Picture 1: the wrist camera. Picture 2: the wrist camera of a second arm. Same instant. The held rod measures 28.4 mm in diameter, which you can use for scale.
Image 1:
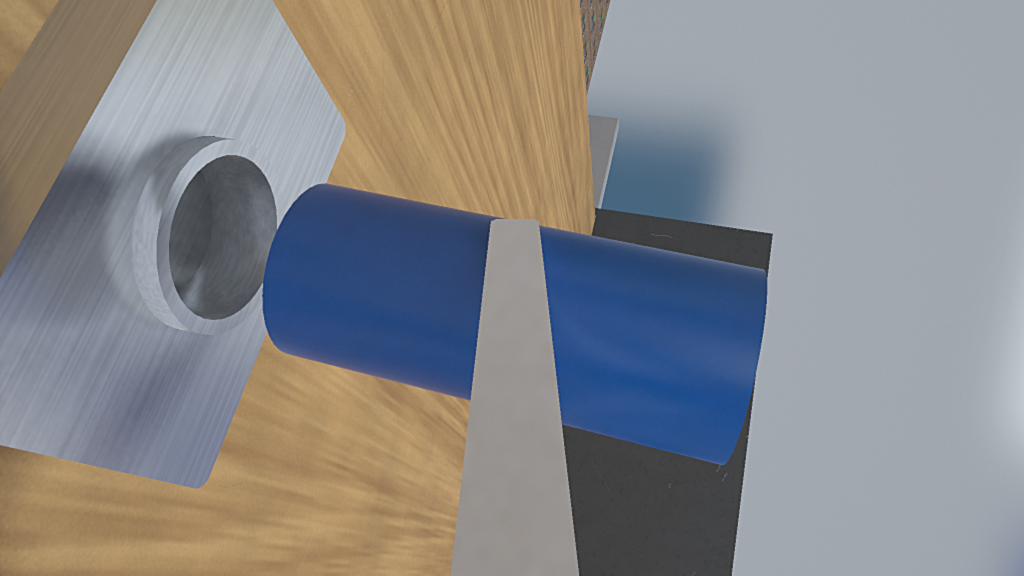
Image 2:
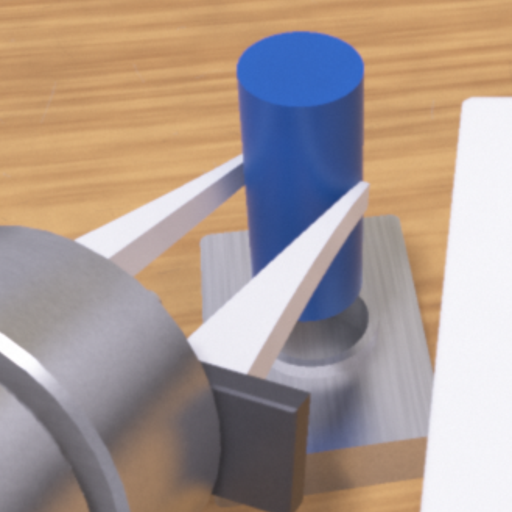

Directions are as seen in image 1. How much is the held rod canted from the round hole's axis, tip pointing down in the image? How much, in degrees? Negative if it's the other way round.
-2
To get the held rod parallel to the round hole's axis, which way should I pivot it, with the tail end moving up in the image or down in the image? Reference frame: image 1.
up
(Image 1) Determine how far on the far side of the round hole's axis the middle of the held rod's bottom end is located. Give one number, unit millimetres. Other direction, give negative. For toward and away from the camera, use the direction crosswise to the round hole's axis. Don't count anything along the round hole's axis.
-2.6
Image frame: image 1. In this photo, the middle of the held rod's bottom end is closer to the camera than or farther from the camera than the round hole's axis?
closer
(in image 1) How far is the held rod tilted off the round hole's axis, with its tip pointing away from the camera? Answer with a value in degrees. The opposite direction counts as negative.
-1
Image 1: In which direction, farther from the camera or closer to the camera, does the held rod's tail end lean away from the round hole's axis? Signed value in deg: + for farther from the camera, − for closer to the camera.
+1
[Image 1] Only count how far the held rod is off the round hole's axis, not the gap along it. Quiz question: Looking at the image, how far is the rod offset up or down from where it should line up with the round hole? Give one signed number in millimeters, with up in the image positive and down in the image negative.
-2.6 mm
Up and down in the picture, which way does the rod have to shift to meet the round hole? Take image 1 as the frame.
Up
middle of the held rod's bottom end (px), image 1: x=313, y=269
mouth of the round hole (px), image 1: x=229, y=238
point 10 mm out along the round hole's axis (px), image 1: x=280, y=247
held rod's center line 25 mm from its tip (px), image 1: x=458, y=302
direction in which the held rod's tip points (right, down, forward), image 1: [-0.96, -0.21, 0.20]
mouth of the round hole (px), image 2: x=316, y=319
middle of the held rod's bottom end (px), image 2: x=307, y=280
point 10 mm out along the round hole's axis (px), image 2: x=314, y=293
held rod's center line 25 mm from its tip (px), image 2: x=305, y=209
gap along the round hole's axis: 18.3 mm
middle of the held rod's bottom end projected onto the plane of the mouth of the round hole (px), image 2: x=311, y=329
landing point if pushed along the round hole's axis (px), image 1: x=216, y=251
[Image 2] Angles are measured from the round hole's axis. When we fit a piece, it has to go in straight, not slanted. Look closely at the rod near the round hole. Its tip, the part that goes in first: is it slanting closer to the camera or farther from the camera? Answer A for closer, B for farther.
B
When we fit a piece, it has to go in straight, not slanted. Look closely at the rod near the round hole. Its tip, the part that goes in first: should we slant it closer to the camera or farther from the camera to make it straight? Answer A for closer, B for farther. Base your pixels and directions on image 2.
A
